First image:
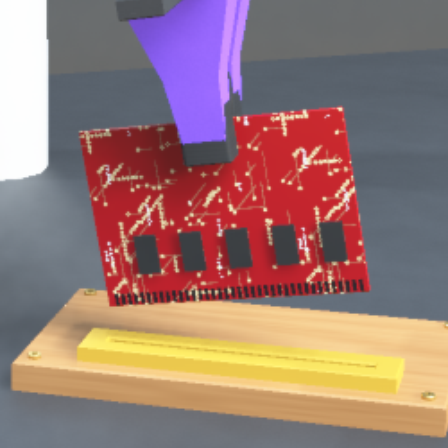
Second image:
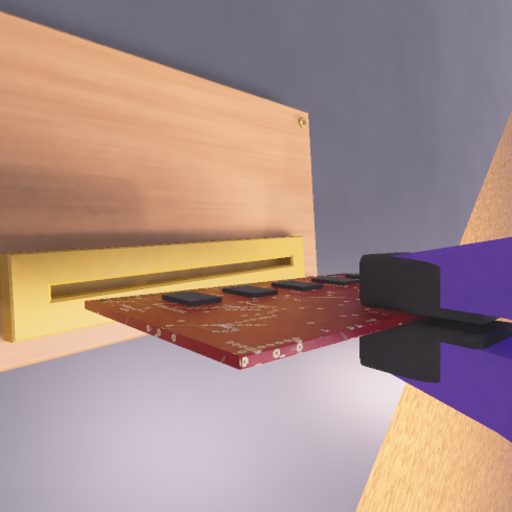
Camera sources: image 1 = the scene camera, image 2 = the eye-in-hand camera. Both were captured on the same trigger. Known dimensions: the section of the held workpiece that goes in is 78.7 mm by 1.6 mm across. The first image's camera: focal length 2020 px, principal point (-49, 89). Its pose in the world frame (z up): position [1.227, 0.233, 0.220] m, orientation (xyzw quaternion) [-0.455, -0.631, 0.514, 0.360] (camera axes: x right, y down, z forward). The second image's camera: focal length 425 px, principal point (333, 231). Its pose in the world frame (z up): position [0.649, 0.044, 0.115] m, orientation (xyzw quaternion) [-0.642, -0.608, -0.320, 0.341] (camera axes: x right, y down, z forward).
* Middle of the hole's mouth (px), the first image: (238, 351)
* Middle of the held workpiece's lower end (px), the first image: (236, 298)
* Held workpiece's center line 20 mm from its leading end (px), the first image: (226, 234)
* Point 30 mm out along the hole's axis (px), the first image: (240, 255)
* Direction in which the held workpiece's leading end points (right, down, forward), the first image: [0.18, 0.96, 0.20]
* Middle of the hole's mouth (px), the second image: (204, 272)
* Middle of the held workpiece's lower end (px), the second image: (247, 286)
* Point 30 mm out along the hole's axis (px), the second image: (282, 273)
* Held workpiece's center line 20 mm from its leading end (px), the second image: (297, 293)
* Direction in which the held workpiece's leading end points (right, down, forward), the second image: [-0.72, 0.00, 0.69]
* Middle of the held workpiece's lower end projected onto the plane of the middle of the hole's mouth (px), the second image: (204, 284)
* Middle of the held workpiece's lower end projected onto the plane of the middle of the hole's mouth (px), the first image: (235, 355)
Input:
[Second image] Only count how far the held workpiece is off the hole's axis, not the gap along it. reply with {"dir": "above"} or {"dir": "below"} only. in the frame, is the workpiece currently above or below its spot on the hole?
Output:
{"dir": "below"}
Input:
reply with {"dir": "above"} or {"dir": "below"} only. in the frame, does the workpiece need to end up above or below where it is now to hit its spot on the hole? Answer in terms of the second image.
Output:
{"dir": "above"}
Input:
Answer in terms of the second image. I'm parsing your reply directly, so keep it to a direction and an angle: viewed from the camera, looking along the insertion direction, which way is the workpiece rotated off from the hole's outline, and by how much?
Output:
clockwise 2°
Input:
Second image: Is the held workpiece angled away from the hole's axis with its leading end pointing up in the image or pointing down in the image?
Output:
Up
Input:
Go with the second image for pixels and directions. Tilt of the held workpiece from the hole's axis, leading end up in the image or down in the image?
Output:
Up
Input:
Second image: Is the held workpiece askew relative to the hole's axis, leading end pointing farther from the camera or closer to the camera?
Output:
Farther
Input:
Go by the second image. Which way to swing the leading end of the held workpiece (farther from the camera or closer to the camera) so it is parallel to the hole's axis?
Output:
Closer
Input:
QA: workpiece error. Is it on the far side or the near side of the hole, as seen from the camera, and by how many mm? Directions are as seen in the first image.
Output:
Near side, 3.5 mm
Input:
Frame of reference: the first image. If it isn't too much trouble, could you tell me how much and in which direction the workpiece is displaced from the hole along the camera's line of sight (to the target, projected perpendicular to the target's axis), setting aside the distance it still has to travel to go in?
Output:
3.5 mm toward the camera
